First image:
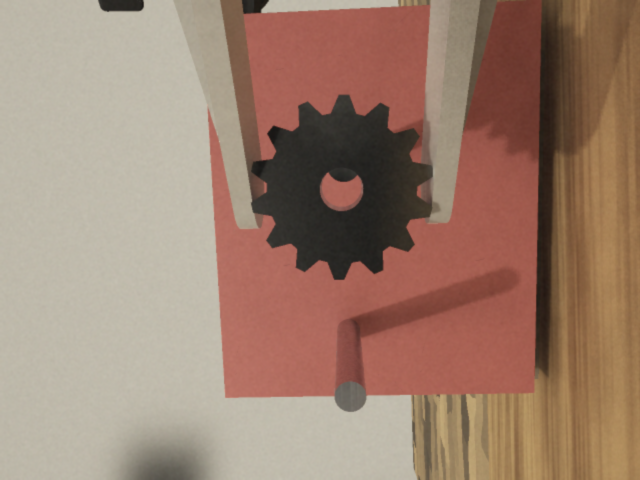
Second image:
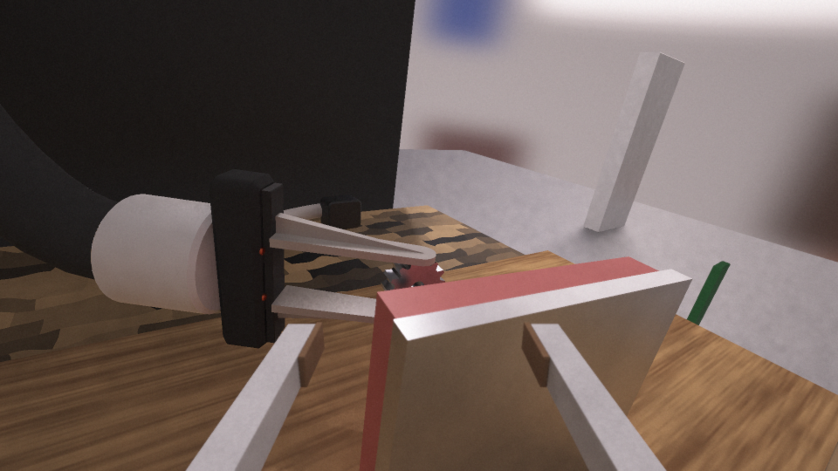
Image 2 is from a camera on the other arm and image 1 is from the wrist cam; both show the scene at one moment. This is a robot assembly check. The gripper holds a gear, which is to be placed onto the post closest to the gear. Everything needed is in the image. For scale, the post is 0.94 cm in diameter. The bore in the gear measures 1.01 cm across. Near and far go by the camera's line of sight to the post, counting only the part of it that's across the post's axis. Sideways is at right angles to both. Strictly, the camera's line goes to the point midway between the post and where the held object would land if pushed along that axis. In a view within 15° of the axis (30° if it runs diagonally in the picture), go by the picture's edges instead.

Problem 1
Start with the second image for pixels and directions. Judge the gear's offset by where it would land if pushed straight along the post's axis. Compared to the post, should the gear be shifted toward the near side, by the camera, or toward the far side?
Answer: Toward the near side, 3 mm.
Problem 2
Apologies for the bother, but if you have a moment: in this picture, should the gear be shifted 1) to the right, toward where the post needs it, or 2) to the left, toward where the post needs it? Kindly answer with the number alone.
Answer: 2
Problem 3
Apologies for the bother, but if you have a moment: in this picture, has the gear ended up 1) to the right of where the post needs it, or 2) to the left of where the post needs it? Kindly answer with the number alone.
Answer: 1
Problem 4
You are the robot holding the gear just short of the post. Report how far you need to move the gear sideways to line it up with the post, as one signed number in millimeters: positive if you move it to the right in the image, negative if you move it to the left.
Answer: -5 mm
